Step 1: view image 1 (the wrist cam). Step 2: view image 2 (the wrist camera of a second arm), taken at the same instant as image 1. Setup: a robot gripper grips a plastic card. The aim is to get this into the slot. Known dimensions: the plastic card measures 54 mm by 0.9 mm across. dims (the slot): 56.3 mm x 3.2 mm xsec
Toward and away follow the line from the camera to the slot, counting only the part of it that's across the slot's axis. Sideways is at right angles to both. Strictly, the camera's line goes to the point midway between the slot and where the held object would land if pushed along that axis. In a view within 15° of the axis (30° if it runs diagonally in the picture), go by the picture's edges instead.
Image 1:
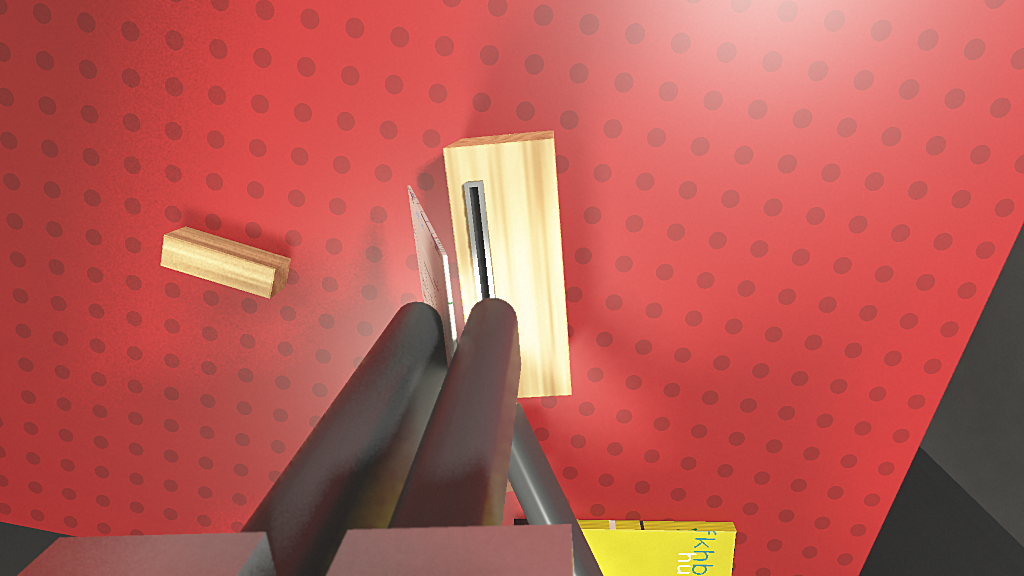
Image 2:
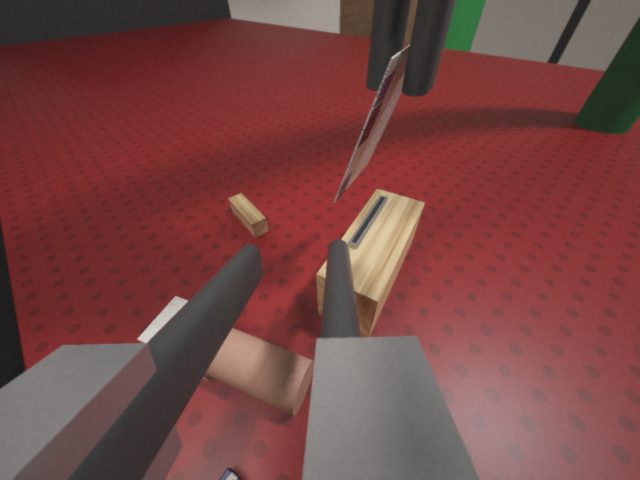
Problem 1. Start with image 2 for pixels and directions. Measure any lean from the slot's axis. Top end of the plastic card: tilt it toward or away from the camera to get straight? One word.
away

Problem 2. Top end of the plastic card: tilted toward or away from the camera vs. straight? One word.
toward

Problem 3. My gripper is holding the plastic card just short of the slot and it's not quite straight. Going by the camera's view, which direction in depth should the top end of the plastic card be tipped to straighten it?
Away from the camera

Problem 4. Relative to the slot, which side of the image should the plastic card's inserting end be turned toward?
Right

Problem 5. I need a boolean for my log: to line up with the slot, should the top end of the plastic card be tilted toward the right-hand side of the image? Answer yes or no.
no

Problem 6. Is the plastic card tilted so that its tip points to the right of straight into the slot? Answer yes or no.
no

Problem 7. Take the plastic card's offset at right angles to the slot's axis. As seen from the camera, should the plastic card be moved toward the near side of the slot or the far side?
near

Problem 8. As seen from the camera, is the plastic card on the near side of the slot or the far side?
far

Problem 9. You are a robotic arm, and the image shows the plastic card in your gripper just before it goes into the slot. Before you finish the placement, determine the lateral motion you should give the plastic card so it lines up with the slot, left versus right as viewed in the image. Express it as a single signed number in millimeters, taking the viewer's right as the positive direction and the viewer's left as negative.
+15.2 mm

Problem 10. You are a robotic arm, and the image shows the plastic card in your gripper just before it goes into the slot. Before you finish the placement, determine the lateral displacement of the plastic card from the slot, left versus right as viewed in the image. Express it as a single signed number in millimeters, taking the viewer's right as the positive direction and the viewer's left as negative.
-15.2 mm
